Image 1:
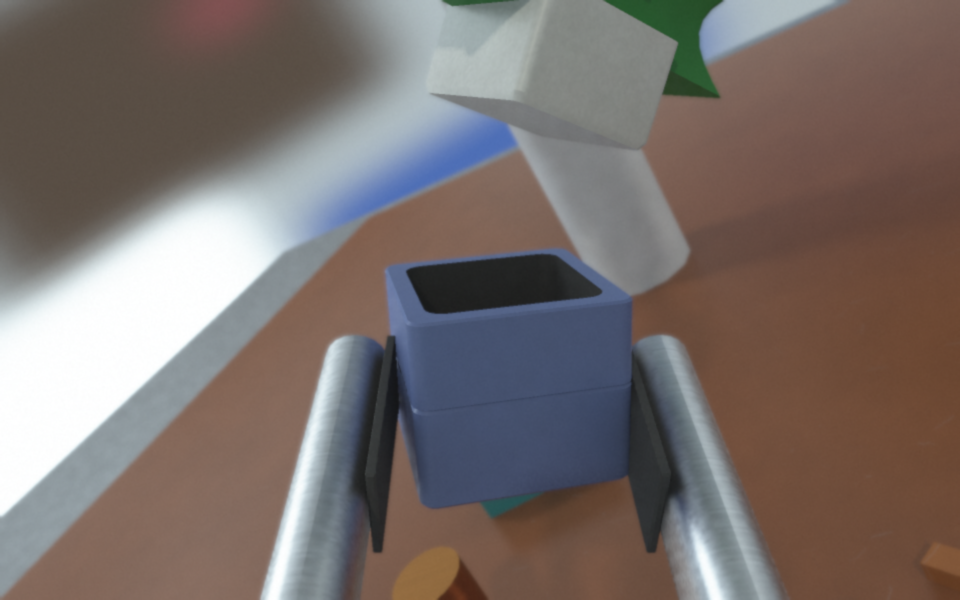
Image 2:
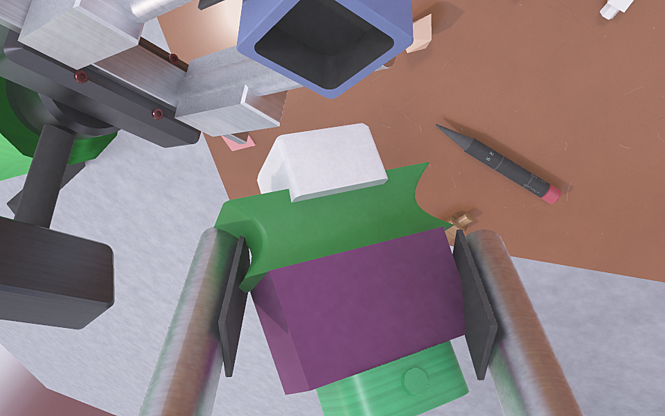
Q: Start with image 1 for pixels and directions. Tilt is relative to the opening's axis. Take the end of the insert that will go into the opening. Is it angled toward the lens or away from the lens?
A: Toward the lens
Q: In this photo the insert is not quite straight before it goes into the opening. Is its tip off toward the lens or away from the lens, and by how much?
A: Toward the lens, 12°
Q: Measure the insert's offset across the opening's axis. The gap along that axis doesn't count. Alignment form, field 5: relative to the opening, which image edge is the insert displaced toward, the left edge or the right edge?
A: Right edge
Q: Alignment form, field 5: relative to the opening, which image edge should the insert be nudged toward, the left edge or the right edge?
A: Left edge
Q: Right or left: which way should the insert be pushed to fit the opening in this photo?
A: It should be pushed to the left.
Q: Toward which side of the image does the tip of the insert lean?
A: Left
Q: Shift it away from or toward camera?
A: Away
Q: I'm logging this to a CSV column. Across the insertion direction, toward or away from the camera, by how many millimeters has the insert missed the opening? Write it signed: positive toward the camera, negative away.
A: 7.7
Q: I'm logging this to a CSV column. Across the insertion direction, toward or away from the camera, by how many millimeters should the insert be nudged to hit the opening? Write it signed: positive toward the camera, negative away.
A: -7.7
